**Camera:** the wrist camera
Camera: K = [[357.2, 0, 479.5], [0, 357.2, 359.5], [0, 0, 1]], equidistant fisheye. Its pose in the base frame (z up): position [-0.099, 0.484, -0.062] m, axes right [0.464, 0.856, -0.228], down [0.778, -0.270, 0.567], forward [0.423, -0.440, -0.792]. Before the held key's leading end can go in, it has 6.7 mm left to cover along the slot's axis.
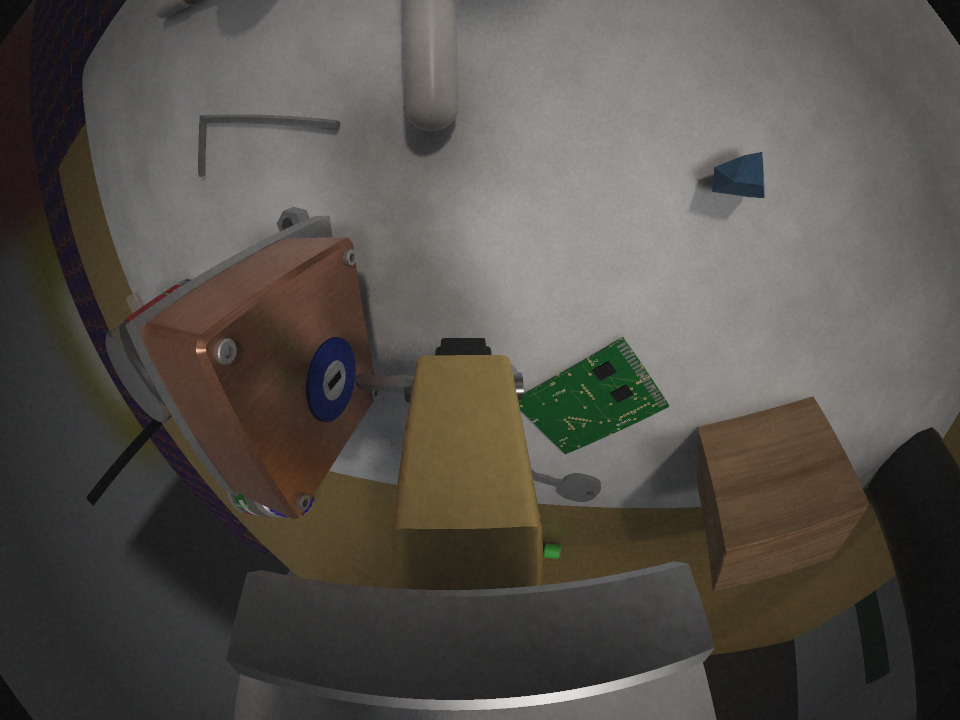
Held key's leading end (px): (356, 379)
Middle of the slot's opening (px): (334, 380)
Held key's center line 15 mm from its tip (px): (400, 382)
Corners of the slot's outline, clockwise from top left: (339, 369), (341, 377), (329, 391), (327, 383)
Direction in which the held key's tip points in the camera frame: [-0.97, -0.03, 0.25]
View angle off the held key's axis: 56°
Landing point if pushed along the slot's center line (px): (337, 376)
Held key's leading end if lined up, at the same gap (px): (353, 384)
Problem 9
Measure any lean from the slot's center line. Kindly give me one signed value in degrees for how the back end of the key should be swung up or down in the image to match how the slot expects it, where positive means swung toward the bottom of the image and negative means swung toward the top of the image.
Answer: +6°
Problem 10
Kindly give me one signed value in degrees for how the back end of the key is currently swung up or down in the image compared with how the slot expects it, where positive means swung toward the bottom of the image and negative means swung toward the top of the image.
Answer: -6°
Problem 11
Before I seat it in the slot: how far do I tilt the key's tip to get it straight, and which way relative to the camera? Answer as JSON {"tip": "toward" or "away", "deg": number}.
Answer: {"tip": "toward", "deg": 5}
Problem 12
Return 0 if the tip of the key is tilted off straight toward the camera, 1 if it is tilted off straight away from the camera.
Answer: 1
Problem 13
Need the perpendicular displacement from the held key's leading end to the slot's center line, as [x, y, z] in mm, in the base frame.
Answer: [0.2, -0.1, 2.0]
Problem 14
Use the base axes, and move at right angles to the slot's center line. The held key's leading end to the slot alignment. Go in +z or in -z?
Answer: +z
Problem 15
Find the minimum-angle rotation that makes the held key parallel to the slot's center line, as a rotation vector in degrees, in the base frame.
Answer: [0, 0, -8]
